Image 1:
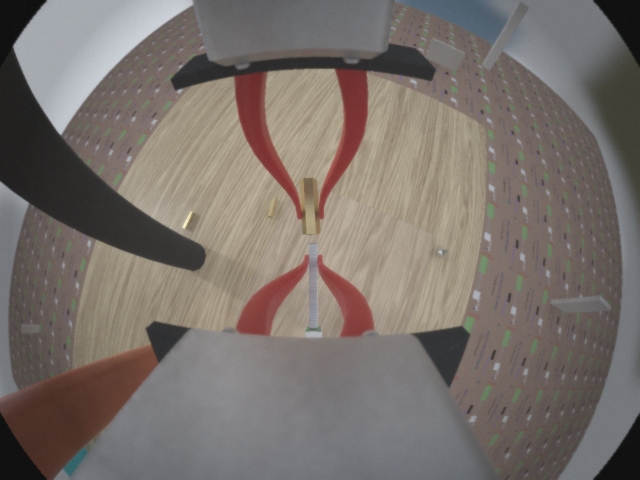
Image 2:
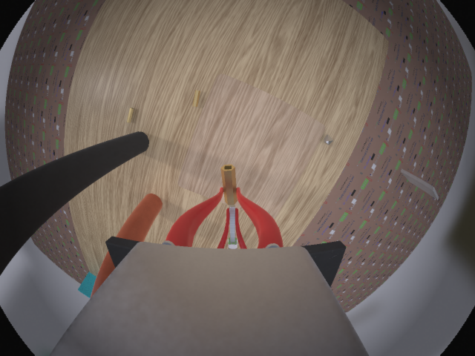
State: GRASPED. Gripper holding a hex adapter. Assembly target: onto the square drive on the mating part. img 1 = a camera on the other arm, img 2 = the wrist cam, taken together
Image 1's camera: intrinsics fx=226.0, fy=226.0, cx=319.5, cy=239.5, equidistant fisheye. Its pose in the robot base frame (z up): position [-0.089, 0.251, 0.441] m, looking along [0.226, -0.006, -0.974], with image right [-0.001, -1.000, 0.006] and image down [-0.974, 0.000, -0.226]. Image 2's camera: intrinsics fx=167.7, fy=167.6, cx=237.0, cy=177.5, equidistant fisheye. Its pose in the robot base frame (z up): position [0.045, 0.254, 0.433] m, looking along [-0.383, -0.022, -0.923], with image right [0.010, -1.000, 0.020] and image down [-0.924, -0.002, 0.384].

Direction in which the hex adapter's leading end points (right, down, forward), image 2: [0.05, 0.83, 0.55]
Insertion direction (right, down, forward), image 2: [-0.01, 0.83, 0.55]
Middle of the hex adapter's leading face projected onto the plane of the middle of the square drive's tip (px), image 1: (311,242)
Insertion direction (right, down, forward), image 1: [0.00, 1.00, -0.04]
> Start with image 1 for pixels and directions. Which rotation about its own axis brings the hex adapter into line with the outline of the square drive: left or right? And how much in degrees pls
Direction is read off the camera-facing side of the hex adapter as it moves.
Unclear from this view: somewhere between 22 deg left and 6 deg right. A closer look or another angle would help.
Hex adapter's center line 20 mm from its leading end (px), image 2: (229,186)
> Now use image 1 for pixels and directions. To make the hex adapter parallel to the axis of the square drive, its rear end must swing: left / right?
Right
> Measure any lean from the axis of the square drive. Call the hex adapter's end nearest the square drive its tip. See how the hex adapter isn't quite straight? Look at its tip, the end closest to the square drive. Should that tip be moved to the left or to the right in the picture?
Left
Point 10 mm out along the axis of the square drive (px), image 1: (313,229)
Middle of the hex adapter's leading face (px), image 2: (231,201)
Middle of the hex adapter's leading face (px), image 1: (311,234)
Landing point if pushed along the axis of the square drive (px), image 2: (231,205)
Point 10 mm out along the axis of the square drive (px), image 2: (232,199)
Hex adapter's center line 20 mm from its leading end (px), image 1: (310,208)
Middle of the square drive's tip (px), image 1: (313,242)
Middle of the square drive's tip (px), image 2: (232,205)
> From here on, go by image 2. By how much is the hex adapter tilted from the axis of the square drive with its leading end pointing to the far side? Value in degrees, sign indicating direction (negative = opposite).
0
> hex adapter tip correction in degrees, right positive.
-4
